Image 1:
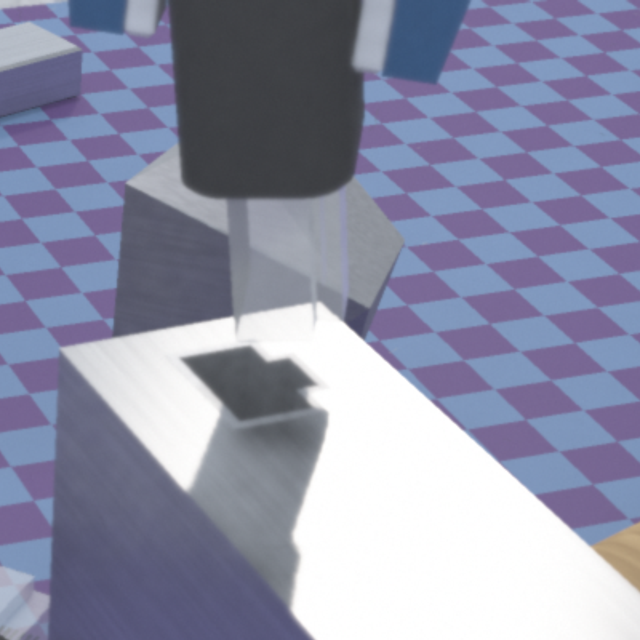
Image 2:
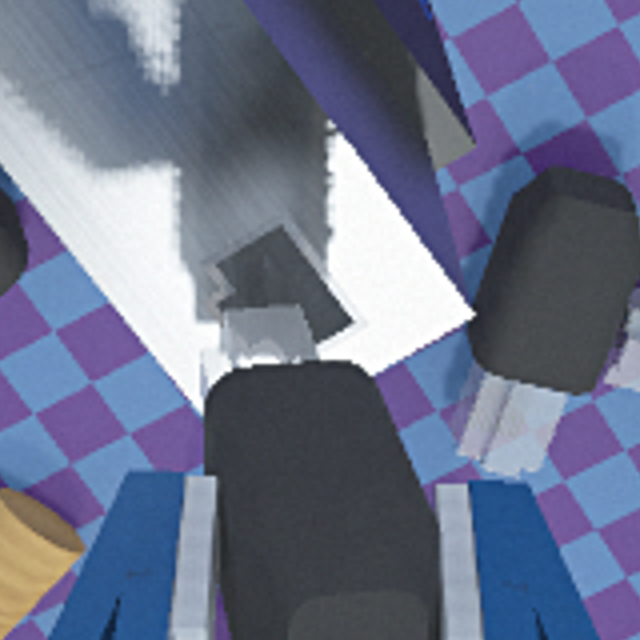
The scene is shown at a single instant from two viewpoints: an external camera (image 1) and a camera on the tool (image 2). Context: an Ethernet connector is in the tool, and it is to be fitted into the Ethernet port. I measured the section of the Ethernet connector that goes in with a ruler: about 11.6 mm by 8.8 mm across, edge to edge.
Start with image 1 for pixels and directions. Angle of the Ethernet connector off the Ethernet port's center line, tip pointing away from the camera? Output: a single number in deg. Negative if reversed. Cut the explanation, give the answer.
5
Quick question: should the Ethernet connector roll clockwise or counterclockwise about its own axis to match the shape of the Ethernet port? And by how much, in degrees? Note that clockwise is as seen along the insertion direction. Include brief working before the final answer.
Across its tip, its midline runs from (230, 307) to (333, 308)
Matched to the Ethernet port, that would run from (235, 322) to (327, 293)
So it's rolled about 33° clockwise
=> 33° counterclockwise
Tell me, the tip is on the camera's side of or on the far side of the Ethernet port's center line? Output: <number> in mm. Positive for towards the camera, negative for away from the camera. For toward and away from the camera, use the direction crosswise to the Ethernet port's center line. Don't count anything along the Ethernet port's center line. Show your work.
Image 1: tip at (281, 307), Ethernet port at (245, 382)
Image 2: tip at (262, 367), Ethernet port at (285, 293)
Let g be the gap along the axis, d the offset away from image 1's camera, and s the offset to the right in image 1
s ≈ 2.5 mm
In image 1 it looks 6.6 mm out along the axis: 0.88 g + 0.48 d = 6.6
In image 2 it looks 6.1 mm out along the axis: 0.51 g + 0.86 d = 6.1
Solving: g = 5.4 mm, d = 3.9 mm
=> -3.9
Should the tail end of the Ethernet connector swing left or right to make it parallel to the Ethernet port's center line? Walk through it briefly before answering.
Tip at (281, 307)
20 mm back along its center line: (271, 96)
If it were straight, that would be at (302, 88)
The difference has a component of 30.1 px left
At about 12.36 px/mm, that's 30.1 / 12.36 = 2.4 mm
Its tail end leans asin(2.4 / 20) = 7° that way, so its tip points right
=> right
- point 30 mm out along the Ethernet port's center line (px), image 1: (274, 50)
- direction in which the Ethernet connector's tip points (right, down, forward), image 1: [0.12, 0.78, 0.61]
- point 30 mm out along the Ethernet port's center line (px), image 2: (305, 506)
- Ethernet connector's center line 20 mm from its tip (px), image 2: (302, 491)
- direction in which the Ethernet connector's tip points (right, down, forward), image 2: [-0.10, -0.24, 0.97]
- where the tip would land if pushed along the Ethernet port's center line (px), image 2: (260, 333)
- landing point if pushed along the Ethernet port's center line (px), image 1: (276, 363)
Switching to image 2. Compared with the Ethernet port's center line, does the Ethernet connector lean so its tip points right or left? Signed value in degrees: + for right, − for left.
-7
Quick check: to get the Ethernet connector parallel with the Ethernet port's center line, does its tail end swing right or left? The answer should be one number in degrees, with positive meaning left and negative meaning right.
7
